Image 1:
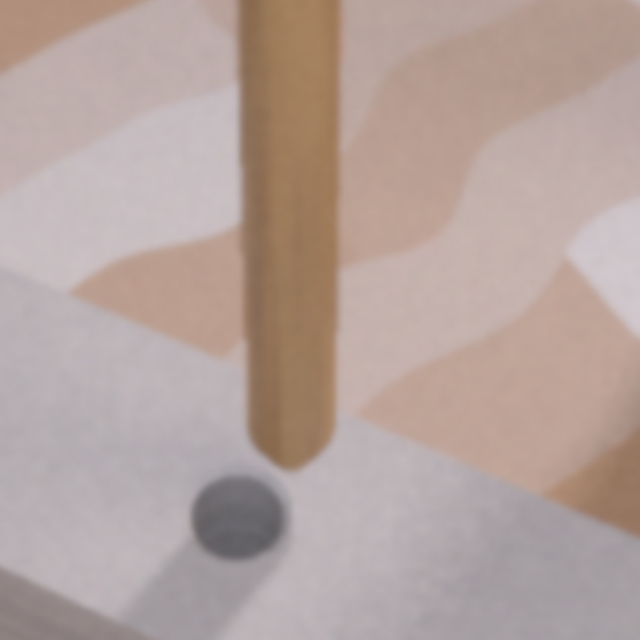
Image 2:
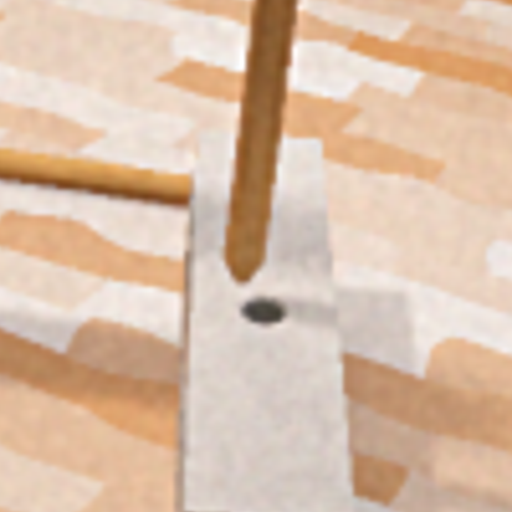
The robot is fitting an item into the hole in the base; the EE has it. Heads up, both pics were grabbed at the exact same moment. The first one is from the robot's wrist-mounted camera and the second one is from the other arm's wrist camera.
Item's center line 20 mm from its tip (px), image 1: x=290, y=239
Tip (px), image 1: x=291, y=455
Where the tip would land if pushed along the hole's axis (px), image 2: x=239, y=299
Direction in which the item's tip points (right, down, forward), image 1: [0.00, 0.78, 0.63]
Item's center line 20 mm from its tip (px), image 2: x=259, y=137
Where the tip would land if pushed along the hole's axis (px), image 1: x=290, y=484
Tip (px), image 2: x=241, y=278
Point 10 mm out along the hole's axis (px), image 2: x=272, y=240
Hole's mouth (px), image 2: x=263, y=309
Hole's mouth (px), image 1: x=237, y=512
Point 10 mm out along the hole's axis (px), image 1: x=238, y=411
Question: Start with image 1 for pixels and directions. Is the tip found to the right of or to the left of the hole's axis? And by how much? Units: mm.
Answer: Right, 3 mm
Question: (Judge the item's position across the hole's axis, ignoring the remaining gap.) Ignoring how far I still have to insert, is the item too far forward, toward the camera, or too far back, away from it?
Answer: It's too far back.
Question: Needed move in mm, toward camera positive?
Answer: 2 mm
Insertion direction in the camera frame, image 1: [-0.02, 0.78, 0.63]
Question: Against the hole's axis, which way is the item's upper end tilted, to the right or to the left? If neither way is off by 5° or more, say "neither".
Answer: neither
